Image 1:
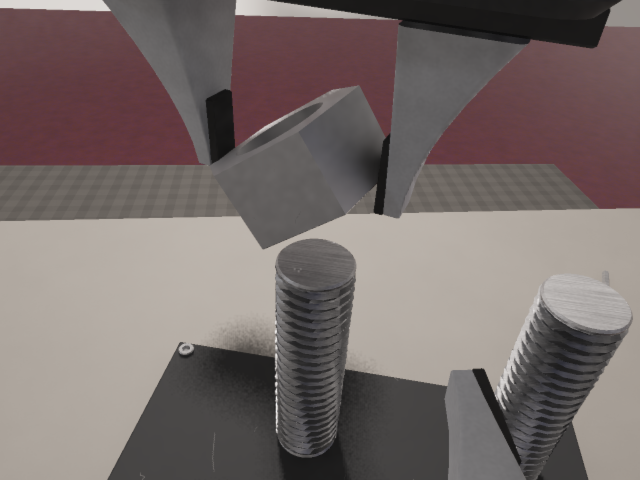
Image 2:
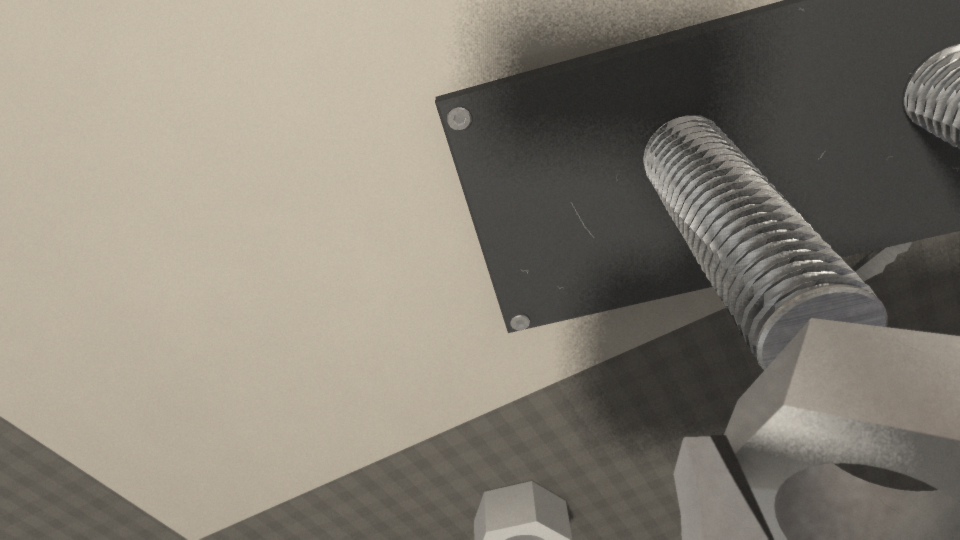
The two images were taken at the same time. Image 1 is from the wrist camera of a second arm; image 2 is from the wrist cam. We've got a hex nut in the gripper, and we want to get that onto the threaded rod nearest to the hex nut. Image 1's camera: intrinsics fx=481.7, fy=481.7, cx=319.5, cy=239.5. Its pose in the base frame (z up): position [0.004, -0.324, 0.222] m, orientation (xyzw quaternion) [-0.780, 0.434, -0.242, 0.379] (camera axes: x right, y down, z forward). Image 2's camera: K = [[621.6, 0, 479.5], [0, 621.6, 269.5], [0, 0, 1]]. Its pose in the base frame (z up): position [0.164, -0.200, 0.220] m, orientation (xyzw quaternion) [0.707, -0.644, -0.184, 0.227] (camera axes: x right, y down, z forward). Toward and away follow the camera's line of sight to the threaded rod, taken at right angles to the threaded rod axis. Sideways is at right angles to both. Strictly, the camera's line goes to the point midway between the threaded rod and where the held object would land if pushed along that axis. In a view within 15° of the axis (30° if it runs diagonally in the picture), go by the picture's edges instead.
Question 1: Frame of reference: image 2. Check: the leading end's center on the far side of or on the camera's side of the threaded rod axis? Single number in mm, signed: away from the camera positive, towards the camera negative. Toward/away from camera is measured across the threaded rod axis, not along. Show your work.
Image 2: leading end at (890, 430), threaded rod at (823, 340)
Image 1: leading end at (319, 198), threaded rod at (316, 261)
Let g be the gap along the axis, d the offset away from image 2's camera, and s the offset to the right in image 2
s ≈ -0.1 mm
In image 2 it looks 16.0 mm out along the axis: 0.76 g + 0.65 d = 16.0
In image 1 it looks 16.3 mm out along the axis: 0.78 g - 0.6 d + 0.2 s = 16.3
Solving: g = 21.0 mm, d = 0.1 mm
=> 0.1
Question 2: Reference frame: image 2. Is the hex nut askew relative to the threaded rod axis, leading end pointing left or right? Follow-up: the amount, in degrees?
27 degrees right
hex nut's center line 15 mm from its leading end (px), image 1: (290, 147)
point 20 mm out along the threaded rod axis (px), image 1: (319, 201)
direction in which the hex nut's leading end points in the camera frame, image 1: [0.49, 0.80, 0.34]
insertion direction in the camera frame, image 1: [-0.05, 0.80, 0.60]
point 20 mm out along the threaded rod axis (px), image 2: (886, 424)
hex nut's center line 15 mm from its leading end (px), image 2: (880, 504)
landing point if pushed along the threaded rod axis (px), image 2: (823, 340)
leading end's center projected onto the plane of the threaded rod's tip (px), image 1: (316, 261)
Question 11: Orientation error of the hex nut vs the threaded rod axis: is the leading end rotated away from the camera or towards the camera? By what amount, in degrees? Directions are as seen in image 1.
13 degrees towards
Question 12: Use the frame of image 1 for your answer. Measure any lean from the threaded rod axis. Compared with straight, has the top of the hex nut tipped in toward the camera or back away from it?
It has tipped 13 degrees back away from the camera.
